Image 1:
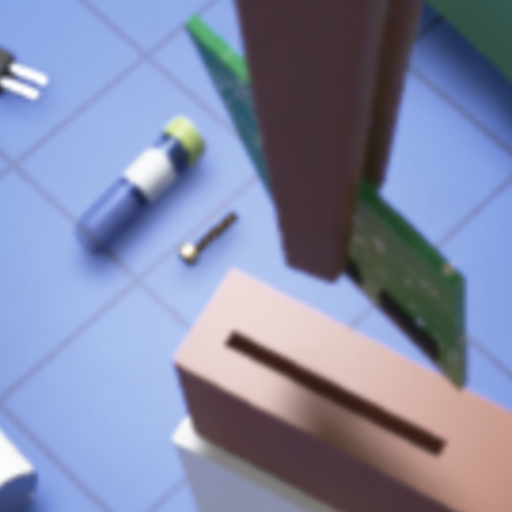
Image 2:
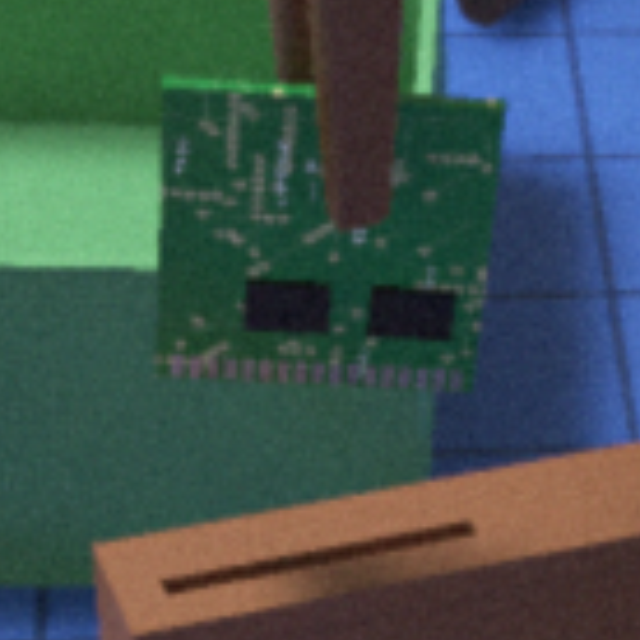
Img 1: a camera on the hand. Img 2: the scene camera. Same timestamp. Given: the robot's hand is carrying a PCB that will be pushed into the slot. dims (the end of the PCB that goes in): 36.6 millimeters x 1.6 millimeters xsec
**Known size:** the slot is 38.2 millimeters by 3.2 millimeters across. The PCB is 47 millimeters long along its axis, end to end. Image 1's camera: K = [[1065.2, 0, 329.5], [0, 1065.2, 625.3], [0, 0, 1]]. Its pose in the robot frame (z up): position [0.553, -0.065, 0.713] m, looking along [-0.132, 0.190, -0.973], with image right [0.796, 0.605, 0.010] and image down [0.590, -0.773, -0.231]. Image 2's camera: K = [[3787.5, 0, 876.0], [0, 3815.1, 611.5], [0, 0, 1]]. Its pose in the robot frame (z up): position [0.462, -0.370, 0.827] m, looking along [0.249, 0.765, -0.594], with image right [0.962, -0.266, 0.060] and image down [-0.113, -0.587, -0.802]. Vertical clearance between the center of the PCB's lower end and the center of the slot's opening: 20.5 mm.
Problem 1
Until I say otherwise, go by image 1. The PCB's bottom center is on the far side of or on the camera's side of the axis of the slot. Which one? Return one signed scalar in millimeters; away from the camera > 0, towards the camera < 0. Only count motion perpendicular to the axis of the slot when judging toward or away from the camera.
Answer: 4.9

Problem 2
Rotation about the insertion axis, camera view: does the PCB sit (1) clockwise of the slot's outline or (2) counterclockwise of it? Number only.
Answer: 1

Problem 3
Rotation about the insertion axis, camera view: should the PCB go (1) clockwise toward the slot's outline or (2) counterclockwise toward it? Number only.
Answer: 2

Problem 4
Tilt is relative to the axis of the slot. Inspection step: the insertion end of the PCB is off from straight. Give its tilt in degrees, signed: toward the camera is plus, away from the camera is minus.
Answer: -14.6°

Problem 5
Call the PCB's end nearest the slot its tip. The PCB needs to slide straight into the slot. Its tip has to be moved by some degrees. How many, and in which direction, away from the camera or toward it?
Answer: 14.6 degrees, toward the camera.

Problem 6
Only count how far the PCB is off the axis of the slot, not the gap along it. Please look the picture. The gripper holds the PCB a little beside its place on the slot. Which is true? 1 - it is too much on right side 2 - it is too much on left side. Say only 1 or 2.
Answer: 1

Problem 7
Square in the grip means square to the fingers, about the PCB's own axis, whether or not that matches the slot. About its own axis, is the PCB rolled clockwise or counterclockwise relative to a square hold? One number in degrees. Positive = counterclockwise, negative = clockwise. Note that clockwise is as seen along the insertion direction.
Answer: -24.1

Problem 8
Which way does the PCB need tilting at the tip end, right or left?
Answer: Left

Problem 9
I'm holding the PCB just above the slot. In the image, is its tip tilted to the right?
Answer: Yes
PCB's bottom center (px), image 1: (369, 294)
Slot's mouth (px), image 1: (334, 392)
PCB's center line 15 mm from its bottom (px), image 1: (358, 258)
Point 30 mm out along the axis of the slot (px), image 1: (337, 287)
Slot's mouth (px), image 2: (321, 557)
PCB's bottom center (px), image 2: (314, 380)
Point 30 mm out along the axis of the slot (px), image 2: (313, 341)
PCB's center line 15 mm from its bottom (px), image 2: (321, 293)
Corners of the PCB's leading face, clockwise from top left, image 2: (155, 367), (471, 383), (471, 393), (155, 377)
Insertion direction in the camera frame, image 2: [-0.06, 0.80, 0.59]
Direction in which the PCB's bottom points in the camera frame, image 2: [-0.16, 0.61, 0.78]
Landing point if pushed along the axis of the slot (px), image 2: (319, 525)
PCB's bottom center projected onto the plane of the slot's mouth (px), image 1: (363, 365)
